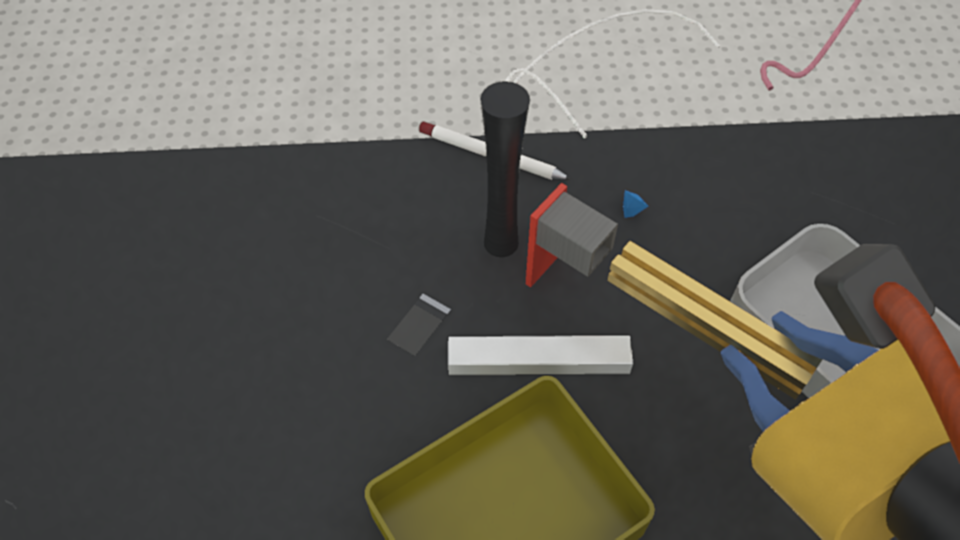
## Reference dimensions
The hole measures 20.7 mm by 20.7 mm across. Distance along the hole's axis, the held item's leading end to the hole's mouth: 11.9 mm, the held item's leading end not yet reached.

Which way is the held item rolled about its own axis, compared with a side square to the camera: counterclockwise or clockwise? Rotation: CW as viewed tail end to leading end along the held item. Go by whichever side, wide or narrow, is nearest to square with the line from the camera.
Clockwise
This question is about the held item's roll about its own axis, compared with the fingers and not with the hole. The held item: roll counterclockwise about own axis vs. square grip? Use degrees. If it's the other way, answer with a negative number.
-14
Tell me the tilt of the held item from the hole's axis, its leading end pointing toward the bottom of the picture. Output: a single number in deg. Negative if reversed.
0
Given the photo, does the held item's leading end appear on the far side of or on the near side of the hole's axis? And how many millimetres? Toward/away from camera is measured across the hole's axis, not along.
Can't tell exactly from this view: somewhere between 9.0 mm to the near side and 3.0 mm to the far side. A closer look or another angle would help.
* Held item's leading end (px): (618, 260)
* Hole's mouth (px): (602, 250)
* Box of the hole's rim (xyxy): [591, 230, 614, 270]
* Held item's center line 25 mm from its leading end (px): (653, 282)
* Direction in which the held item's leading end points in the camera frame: [-0.78, -0.52, 0.34]
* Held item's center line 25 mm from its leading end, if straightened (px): (653, 282)
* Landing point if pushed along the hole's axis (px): (602, 250)
